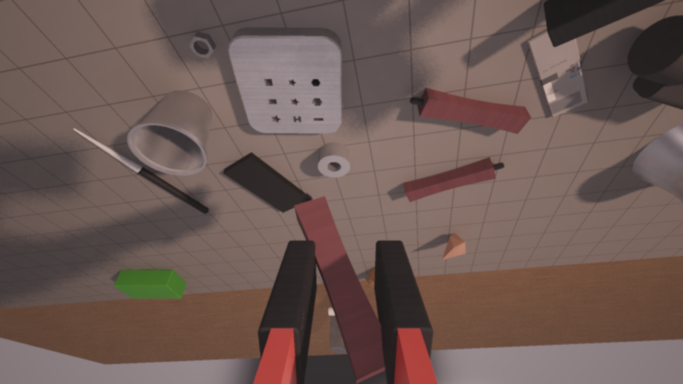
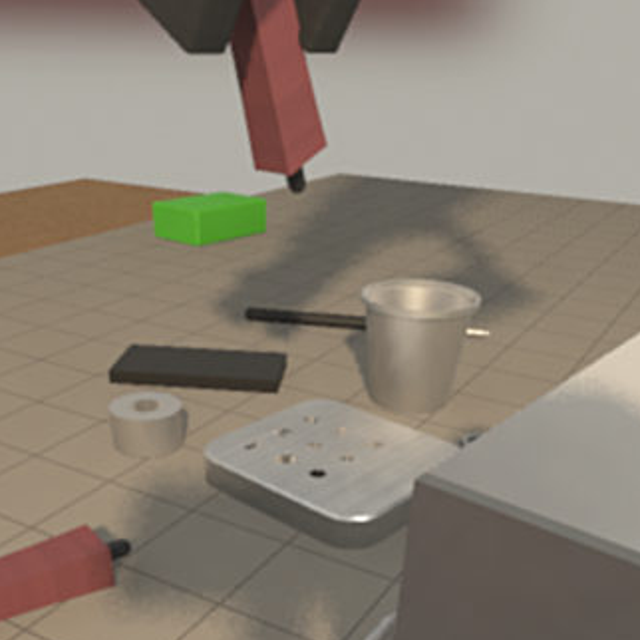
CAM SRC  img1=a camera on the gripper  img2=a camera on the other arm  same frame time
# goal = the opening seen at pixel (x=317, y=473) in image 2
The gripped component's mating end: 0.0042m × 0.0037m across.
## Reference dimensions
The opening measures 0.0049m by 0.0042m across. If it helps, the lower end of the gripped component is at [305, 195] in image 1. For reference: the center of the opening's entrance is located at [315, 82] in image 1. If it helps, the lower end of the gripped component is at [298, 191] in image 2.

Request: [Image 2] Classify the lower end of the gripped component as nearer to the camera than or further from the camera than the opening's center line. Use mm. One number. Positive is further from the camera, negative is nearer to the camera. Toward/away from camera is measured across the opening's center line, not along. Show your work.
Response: Image 2: tip at [298, 191], opening at [317, 473]
Image 1: tip at [305, 195], opening at [315, 82]
Let g be the gap along the axis, d the offset away from image 2's camera, and s the offset to the right in image 2
s ≈ -6.9 mm
In image 2 it looks 59.7 mm out along the axis: 0.88 g + 0.47 d + 0.01 s = 59.7
In image 1 it looks 0.4 mm across the axis (right is positive): -0.65 d - 0.76 s = 0.4
Solving: g = 63.9 mm, d = 7.5 mm
Final answer: 7.5

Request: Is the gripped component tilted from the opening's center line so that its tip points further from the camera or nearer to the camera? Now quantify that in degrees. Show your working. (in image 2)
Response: If it were straight, the gripped component would be seen about 81° from end-on
It's seen about 65° from end-on
Its tail end leans 81 - 65 = 16° nearer to the camera, so its tip points further from the camera
Final answer: Further, 16°

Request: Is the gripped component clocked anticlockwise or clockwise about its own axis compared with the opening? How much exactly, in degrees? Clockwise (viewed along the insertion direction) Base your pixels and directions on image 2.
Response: Can't tell exactly from this view: probably between 18° clockwise and 13° anticlockwise. A closer look or another angle would help.

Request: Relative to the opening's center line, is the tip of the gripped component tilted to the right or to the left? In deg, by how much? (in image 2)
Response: Right, 14°
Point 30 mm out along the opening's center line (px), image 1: [311, 121]
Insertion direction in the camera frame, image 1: [0.00, -0.78, 0.63]
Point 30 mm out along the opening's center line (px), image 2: [323, 358]
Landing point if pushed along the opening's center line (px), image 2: [291, 459]
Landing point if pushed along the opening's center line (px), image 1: [314, 99]

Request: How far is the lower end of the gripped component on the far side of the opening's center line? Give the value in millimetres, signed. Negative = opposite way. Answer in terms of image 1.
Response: 10.1

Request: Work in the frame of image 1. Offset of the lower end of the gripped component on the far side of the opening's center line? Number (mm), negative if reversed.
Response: 10.1
